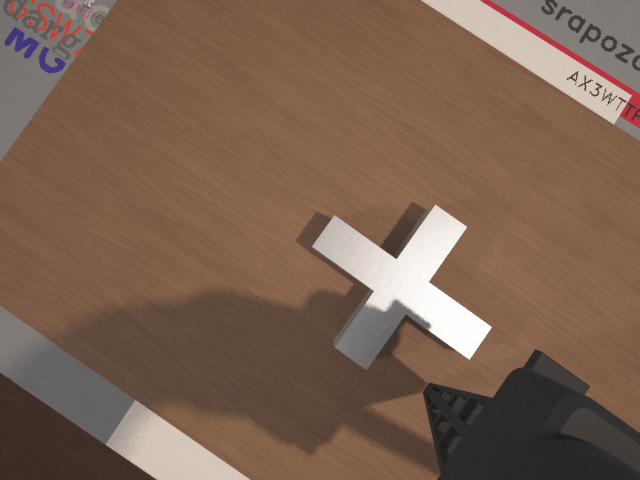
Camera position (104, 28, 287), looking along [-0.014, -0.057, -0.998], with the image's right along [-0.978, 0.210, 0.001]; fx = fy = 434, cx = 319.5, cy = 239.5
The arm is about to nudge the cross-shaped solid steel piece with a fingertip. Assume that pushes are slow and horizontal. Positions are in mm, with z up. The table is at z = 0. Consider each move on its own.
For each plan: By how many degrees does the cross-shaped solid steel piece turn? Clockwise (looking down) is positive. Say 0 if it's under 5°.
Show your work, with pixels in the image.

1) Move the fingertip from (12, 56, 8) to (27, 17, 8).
Center of mass: (398, 285)
Path: (468, 276) to (432, 222)
Looking along the push, its line passes 41 mm right of the center of mass.
Pushing on the right turns it counterclockwise.
Answer: -18

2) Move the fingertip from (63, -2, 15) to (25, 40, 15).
Center of mass: (398, 285)
Path: (371, 204) to (446, 257)
Looking along the push, its line passes 32 mm left of the center of mass.
Pushing on the left turns it clockwise.
Answer: 27
